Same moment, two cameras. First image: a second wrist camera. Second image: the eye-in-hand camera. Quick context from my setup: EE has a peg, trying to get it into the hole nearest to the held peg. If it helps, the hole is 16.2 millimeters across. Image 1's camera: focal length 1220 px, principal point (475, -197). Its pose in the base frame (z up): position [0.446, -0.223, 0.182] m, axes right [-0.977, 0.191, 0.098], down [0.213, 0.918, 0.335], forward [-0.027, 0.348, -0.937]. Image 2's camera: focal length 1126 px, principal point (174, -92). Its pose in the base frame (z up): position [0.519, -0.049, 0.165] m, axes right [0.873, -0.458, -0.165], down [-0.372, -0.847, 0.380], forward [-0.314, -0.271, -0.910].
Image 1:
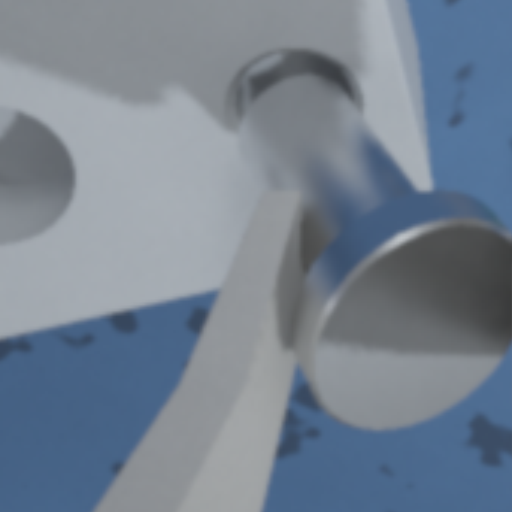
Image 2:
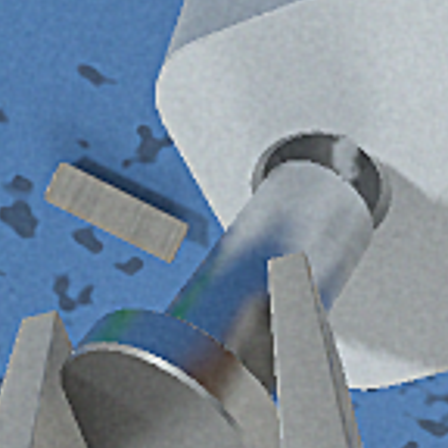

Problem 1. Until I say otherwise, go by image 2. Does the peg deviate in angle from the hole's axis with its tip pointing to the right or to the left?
Right

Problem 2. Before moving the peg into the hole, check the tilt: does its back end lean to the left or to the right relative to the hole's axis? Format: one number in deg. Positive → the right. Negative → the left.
-21.5

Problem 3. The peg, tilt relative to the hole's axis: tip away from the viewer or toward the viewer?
Toward

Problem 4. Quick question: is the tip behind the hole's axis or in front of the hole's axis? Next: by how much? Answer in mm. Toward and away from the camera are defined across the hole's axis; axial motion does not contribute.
0.0 mm
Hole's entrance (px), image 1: (294, 108)
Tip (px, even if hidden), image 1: (293, 125)
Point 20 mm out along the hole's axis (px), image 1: (287, 202)
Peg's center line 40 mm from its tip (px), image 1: (423, 324)
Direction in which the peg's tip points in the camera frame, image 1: [-0.47, -0.31, 0.83]
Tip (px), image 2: (319, 208)
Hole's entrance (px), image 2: (320, 190)
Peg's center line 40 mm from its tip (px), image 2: (161, 441)
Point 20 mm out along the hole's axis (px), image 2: (312, 292)
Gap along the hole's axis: 3.9 mm
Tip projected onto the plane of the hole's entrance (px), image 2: (320, 190)
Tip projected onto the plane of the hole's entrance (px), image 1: (294, 108)
